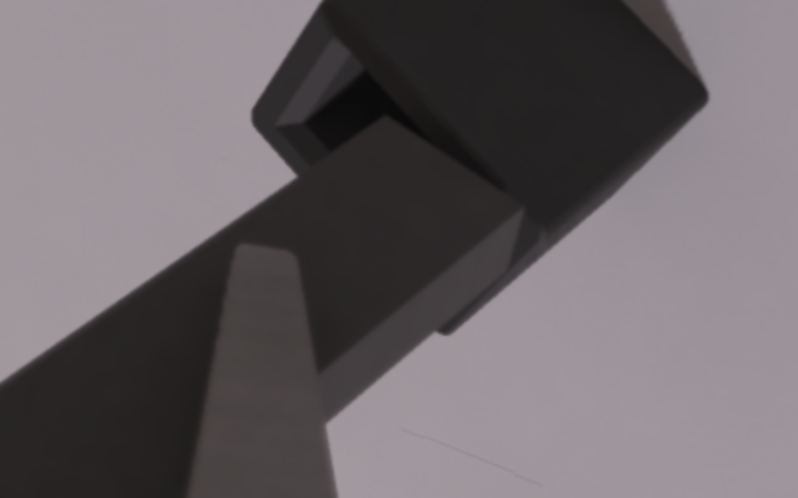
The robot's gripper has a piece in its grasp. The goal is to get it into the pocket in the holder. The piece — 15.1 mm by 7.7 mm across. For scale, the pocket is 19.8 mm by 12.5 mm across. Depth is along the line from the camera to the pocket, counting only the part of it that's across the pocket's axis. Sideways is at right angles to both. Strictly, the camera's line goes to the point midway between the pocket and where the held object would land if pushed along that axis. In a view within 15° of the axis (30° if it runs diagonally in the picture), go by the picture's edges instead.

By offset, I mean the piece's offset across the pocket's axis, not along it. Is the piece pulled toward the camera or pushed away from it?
pulled
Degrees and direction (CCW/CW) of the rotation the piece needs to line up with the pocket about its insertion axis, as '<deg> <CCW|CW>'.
20 CW
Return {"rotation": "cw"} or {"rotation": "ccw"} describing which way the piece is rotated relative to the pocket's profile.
{"rotation": "ccw"}
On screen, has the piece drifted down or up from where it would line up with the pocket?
Down
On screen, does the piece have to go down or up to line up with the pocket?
Up
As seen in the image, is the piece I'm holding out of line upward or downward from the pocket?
downward
